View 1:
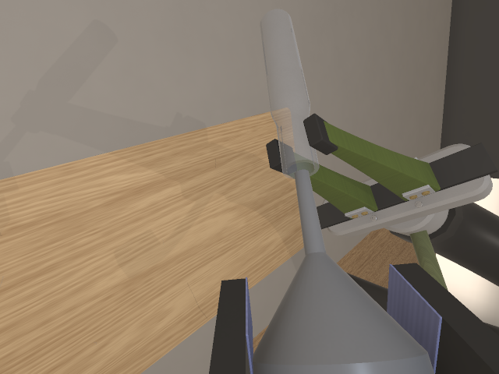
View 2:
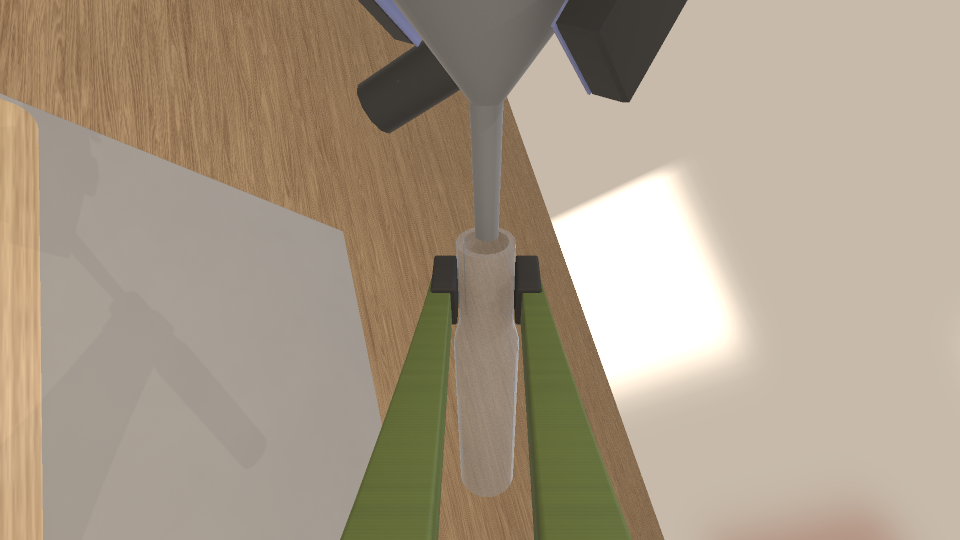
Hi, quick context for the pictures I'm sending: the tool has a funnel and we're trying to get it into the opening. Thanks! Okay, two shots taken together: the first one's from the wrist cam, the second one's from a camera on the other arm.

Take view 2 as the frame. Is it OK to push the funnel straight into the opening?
Yes. It's lined up and straight, so guide it straight in.
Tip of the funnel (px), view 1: [301, 173]
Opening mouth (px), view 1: [300, 169]
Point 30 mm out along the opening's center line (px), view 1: [311, 232]
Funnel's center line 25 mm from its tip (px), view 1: [310, 225]
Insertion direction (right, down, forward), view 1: [-0.06, -0.88, 0.47]
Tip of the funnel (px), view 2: [486, 235]
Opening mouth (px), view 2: [486, 241]
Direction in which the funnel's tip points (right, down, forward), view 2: [0.00, 0.80, 0.60]
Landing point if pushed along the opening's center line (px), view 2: [486, 241]
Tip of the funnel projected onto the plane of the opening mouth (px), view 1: [300, 169]
